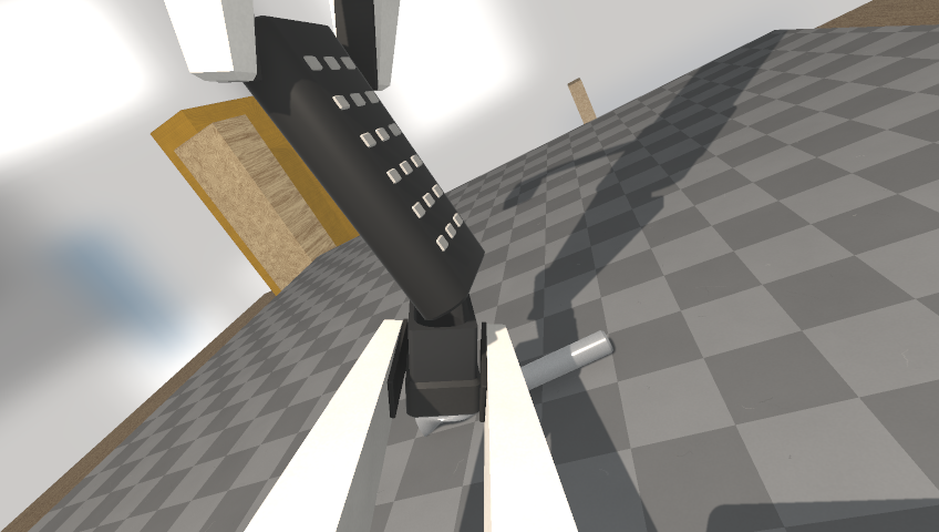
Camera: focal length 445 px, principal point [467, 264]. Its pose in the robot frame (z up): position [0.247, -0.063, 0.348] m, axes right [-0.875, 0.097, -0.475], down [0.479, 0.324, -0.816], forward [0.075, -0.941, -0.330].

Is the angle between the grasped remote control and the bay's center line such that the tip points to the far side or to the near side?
Near side
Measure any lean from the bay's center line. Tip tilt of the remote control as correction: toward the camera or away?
As correction, the tip should be tilted 4° away from the camera.
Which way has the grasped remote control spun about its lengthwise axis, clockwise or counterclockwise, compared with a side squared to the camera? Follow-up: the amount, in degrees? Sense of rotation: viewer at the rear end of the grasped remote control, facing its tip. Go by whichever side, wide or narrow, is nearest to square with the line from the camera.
26° clockwise
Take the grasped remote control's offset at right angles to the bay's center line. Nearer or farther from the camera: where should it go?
farther
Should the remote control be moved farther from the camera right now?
Yes
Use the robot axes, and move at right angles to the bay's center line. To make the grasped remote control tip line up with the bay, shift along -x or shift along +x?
+x
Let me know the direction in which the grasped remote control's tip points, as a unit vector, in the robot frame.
[-0.10, 0.09, -0.99]
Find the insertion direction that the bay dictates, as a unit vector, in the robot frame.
[0.49, 0.00, -0.87]
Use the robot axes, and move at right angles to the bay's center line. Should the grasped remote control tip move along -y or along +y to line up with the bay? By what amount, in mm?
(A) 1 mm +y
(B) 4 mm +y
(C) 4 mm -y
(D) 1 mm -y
C
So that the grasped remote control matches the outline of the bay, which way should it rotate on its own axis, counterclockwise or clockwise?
Counterclockwise
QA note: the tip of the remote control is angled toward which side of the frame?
Right
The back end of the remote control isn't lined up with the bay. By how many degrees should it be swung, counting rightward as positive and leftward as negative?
+35°
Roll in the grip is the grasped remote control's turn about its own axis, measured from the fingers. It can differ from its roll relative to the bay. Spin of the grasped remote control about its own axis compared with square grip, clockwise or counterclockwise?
Counterclockwise
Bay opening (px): [440, 298]
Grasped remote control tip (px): [458, 284]
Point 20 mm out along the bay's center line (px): [439, 242]
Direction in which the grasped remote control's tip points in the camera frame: [0.56, 0.79, 0.24]
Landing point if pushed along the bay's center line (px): [458, 301]
